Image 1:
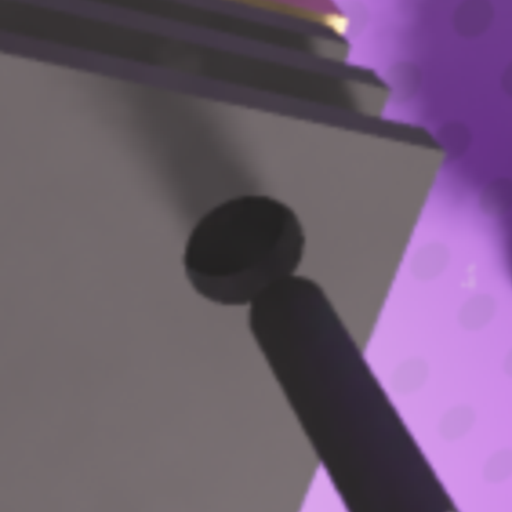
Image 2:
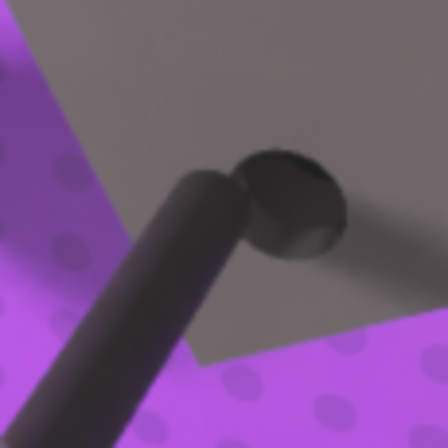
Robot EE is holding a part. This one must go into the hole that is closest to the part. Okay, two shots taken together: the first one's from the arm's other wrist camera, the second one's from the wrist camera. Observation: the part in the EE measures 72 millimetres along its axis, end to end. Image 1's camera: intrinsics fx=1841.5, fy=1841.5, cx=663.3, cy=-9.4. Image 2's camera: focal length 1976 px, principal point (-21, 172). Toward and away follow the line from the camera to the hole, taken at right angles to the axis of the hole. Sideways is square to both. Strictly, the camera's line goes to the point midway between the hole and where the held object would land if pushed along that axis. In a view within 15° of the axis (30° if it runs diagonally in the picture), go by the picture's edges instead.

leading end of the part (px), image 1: (287, 312)
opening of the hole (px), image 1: (245, 250)
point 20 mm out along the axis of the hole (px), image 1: (305, 352)
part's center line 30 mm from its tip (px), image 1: (386, 483)
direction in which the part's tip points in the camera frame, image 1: [-0.45, -0.34, 0.83]
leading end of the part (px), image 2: (211, 206)
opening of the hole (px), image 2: (284, 205)
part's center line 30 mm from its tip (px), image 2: (100, 377)
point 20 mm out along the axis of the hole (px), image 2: (220, 315)
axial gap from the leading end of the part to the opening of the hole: 4.2 mm
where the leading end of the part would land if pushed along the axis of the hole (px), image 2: (225, 185)
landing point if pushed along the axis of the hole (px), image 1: (275, 291)

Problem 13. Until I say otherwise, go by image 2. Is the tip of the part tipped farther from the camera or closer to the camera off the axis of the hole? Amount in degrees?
farther, 1°
